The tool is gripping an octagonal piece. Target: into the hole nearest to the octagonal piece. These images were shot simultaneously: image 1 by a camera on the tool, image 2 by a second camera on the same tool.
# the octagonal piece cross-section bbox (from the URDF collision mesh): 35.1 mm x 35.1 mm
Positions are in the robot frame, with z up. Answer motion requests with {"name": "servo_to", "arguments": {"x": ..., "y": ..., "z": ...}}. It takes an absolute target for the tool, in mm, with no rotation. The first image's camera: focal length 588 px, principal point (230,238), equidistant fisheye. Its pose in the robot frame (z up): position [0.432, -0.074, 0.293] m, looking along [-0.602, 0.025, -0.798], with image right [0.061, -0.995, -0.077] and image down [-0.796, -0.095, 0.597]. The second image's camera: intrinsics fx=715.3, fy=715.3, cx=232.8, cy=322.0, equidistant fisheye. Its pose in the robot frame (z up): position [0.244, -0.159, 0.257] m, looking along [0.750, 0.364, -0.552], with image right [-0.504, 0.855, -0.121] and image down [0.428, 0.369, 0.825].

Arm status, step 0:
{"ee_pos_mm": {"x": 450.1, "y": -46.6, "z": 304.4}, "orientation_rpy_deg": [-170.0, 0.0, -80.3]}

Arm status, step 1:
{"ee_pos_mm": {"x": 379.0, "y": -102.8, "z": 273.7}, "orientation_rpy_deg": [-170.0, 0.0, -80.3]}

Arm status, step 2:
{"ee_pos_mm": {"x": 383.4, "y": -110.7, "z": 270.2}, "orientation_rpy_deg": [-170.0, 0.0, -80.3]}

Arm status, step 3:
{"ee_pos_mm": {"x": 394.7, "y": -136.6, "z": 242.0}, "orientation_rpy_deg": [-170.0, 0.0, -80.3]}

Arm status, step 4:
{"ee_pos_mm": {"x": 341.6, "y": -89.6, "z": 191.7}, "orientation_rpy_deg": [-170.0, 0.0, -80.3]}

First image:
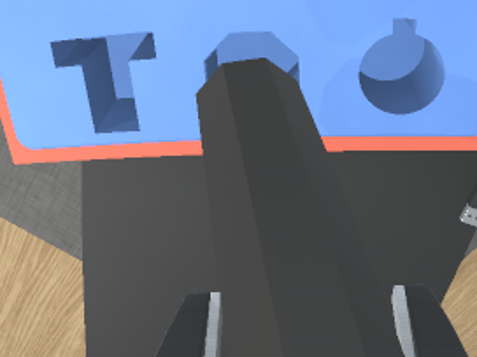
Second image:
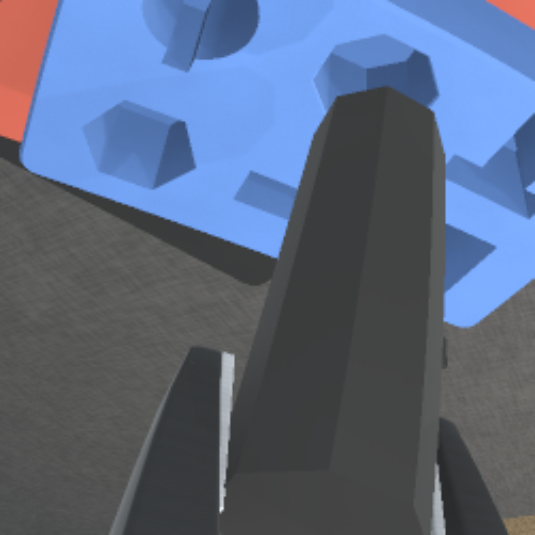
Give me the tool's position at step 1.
{"x": 379.0, "y": -102.8, "z": 273.7}
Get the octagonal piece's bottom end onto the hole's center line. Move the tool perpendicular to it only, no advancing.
{"name": "servo_to", "arguments": {"x": 341.8, "y": -90.1, "z": 191.7}}
